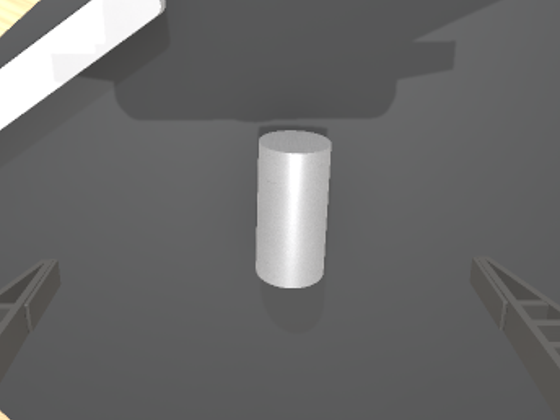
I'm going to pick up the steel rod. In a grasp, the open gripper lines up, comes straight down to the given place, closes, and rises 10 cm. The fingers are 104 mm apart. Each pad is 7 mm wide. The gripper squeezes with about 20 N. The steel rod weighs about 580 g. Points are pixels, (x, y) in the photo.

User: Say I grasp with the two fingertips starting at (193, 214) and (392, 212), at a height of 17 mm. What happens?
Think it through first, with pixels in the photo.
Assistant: Way in: clear.
The fingers overlap it by 19 mm from their tips.
Width at the pads: 35 mm
Once gripped, the pads press on it head-on.
Weight: about 580 g
Center of mass: (292, 207), 4 mm horizontally from the middle of where it's gripped
The pads can hold that.
Answer: It's held firmly, and lifts cleanly.
